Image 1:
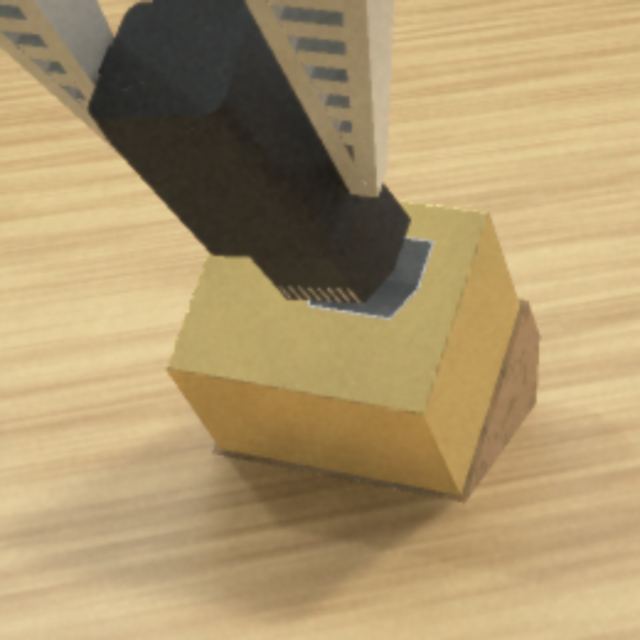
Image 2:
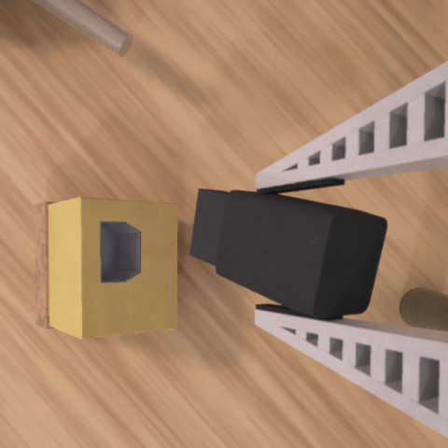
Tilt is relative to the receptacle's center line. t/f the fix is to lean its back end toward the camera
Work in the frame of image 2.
false
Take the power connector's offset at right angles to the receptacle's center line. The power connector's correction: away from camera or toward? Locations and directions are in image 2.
Toward the camera.
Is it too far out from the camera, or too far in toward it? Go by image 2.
Too far out from the camera, 14.1 mm.
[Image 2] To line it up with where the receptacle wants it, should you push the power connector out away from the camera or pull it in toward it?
Pull in
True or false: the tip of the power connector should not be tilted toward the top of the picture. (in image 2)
True
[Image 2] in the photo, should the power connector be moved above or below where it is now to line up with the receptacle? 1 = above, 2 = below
2
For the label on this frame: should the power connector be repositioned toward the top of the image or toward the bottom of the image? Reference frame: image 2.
Bottom
